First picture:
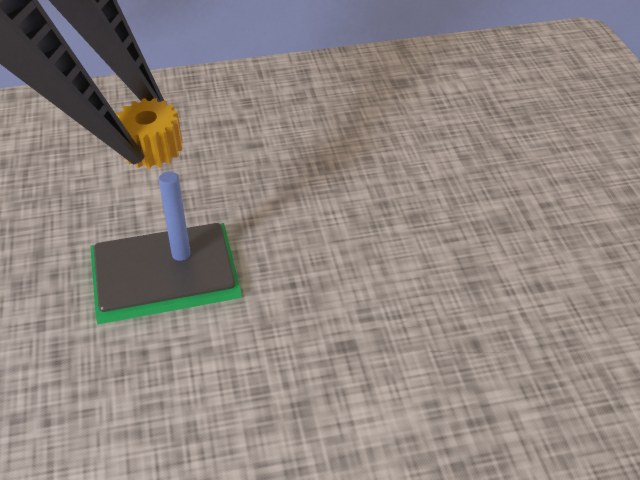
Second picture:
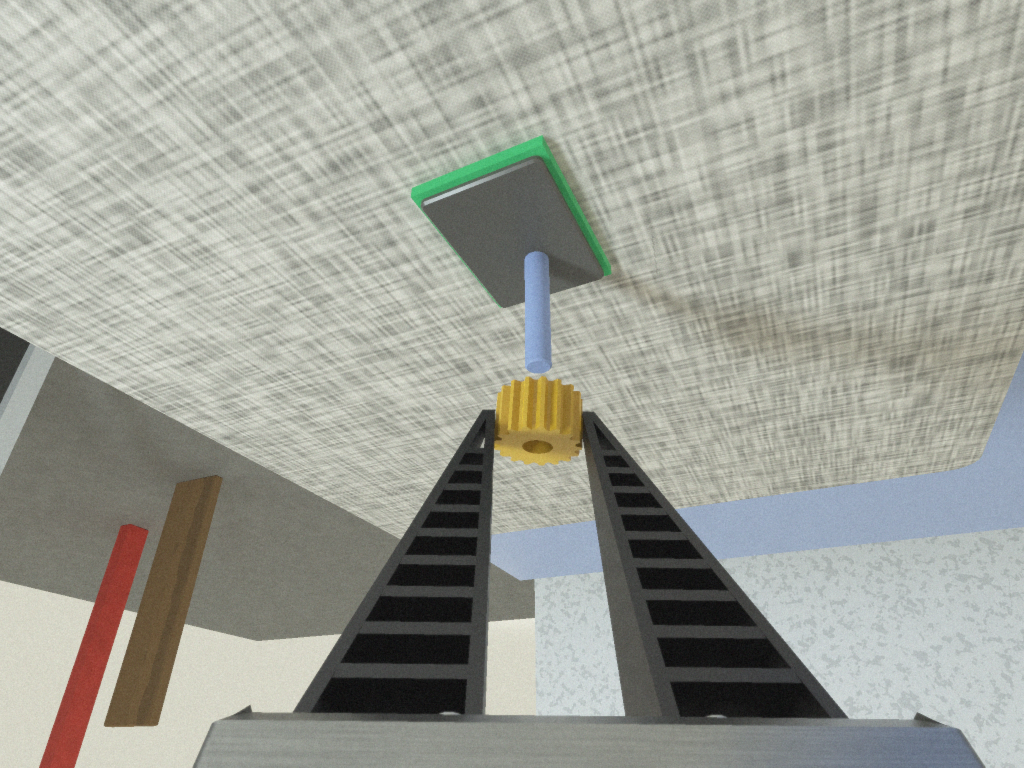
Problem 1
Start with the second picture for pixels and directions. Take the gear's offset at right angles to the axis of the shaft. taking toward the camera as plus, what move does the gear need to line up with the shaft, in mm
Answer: -5 mm

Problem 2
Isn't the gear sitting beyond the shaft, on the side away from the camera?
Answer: No

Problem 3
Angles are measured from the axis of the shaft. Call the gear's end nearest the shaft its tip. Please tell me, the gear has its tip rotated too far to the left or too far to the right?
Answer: Too far to the right.

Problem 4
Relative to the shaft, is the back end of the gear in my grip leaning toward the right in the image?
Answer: No
